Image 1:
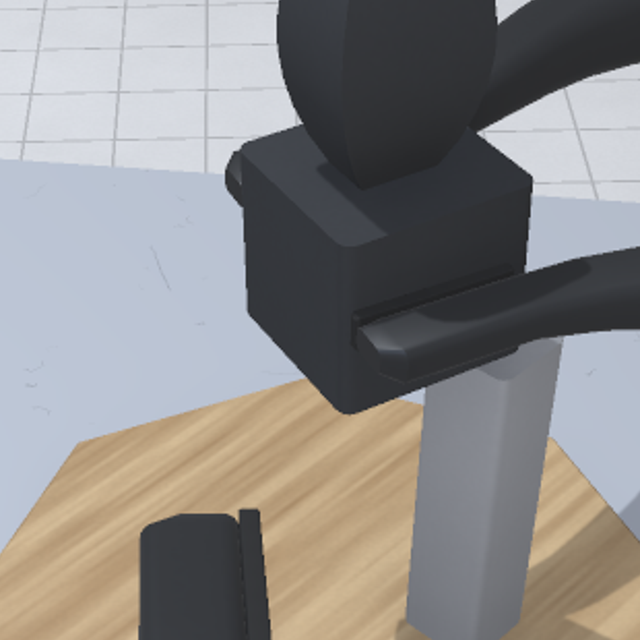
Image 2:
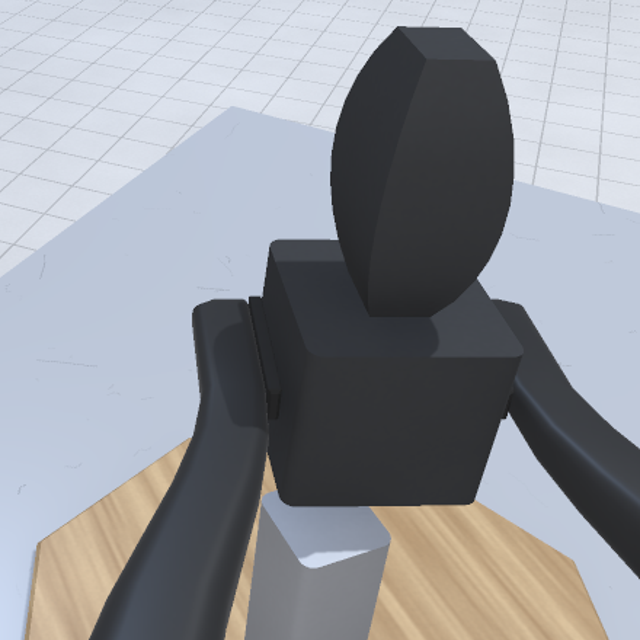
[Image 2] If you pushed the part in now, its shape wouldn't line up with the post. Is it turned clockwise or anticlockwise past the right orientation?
It's turned clockwise past it.
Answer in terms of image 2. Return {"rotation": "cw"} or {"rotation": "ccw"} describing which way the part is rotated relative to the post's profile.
{"rotation": "cw"}
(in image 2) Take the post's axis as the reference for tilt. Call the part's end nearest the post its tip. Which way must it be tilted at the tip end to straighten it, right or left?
right
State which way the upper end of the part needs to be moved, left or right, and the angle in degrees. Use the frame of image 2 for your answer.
Left, 2 degrees
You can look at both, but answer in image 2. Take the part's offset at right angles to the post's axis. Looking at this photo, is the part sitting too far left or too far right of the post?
It's sitting too far right.
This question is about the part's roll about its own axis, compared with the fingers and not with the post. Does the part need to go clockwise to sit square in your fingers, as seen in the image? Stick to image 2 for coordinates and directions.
Yes
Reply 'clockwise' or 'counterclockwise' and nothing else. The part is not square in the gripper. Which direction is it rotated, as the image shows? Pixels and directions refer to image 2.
counterclockwise
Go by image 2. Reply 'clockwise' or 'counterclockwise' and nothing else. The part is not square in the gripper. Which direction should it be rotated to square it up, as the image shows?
clockwise
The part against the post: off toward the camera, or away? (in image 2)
away
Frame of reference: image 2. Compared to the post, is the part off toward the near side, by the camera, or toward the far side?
Toward the far side, 13.6 mm.
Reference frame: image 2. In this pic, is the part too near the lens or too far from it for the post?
Too far
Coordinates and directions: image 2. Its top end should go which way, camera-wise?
Toward the camera.
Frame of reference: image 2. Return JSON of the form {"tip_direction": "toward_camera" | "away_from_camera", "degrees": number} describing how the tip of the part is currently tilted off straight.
{"tip_direction": "toward_camera", "degrees": 2}
